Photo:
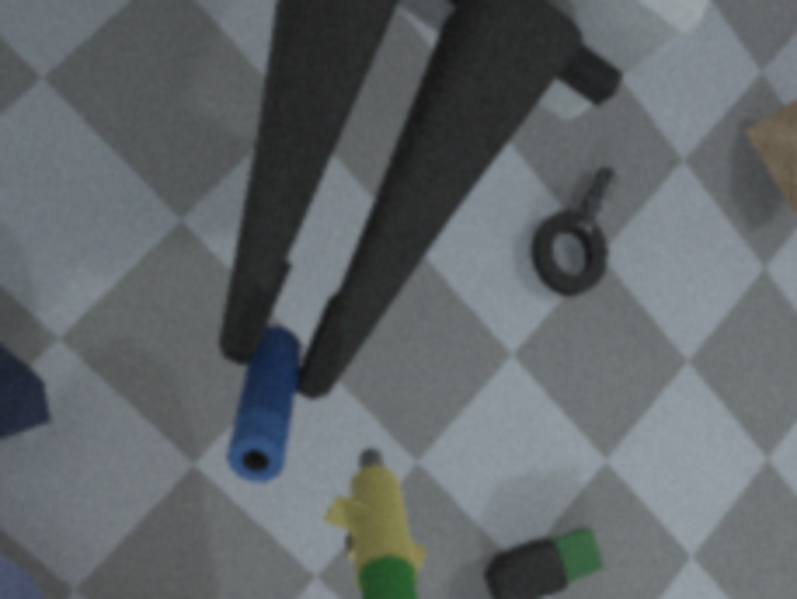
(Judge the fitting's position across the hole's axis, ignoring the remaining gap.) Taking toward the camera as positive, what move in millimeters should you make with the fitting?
-5.8 mm
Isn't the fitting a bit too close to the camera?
Yes
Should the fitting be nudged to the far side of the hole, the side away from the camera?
Yes
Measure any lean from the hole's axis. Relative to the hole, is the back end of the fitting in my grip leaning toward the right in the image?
Yes
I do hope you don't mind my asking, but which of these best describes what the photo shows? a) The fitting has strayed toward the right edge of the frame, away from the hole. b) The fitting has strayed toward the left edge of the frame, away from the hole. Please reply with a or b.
a
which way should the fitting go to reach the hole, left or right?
left
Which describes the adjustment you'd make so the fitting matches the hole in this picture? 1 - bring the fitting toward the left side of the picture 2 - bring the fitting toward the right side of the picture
1
